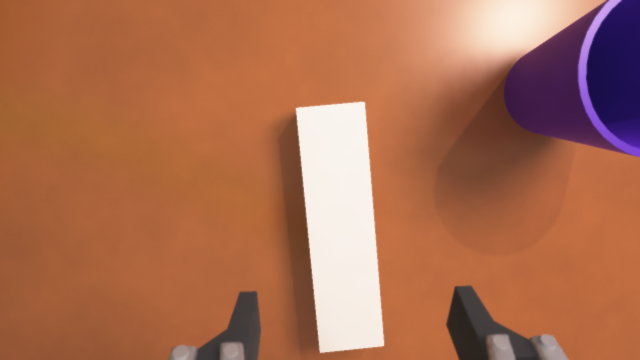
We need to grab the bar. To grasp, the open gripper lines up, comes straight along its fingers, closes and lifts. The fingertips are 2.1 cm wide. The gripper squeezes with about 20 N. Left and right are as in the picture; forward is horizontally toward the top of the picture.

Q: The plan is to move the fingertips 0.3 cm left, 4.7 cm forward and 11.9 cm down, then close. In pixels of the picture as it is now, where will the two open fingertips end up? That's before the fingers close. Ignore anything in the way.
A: (274, 164) and (385, 162)

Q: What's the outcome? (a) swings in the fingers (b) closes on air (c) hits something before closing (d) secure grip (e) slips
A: d

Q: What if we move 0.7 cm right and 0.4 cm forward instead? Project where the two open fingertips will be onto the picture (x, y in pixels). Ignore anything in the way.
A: (278, 300) and (469, 295)

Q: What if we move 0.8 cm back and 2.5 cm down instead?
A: (265, 305) and (430, 300)

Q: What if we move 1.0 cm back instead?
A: (259, 336) and (449, 331)

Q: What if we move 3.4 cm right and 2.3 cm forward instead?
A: (351, 251) and (542, 246)

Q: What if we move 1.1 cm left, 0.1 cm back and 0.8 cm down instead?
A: (233, 307) and (416, 302)

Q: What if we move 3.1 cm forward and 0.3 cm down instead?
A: (258, 228) and (450, 224)

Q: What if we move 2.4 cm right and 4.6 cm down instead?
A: (320, 271) and (467, 267)
